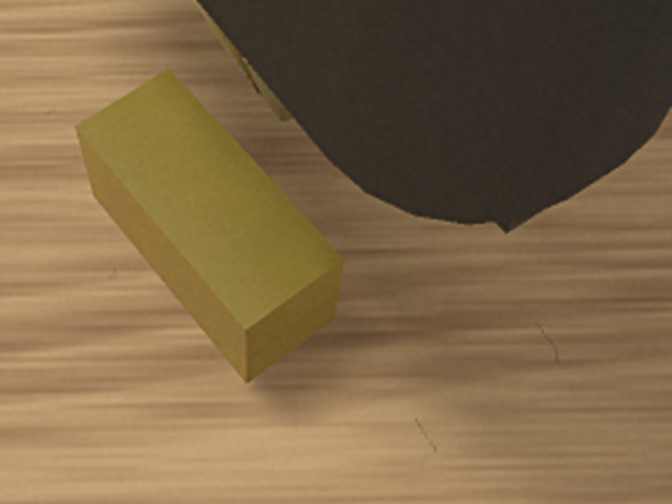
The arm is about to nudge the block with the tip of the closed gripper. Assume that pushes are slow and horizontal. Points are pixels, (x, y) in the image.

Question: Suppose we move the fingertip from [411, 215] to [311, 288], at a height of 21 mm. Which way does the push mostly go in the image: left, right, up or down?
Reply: left

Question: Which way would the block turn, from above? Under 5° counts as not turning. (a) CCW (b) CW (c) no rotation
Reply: b
